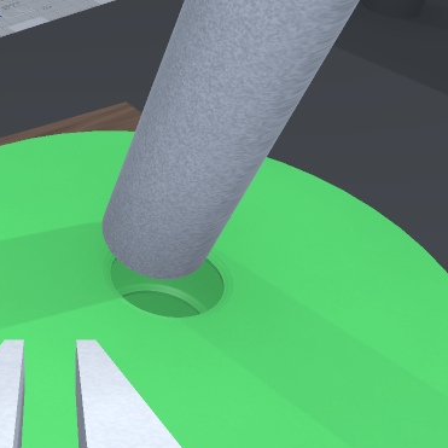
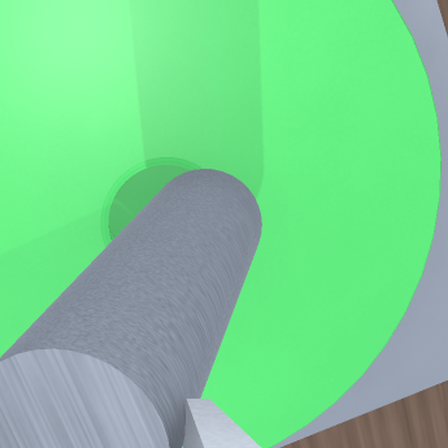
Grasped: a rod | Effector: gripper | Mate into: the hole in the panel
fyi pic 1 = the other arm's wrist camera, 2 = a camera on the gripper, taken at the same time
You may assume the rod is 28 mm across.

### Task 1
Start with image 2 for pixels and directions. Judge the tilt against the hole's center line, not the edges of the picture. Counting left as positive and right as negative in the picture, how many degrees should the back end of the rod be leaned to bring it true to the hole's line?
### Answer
-15°

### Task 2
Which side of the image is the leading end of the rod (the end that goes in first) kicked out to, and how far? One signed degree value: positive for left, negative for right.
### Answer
-15°

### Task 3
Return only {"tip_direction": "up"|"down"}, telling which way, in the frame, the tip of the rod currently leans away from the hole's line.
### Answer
{"tip_direction": "up"}

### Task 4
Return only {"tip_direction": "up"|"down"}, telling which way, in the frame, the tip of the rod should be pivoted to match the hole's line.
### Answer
{"tip_direction": "down"}

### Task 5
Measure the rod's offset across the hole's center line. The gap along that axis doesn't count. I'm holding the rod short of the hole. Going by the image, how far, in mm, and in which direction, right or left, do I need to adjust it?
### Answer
9.5 mm, left

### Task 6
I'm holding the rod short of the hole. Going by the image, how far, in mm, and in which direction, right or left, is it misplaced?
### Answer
9.5 mm, right

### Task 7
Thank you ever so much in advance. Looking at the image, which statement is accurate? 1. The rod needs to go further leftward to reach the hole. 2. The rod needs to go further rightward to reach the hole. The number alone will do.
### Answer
1
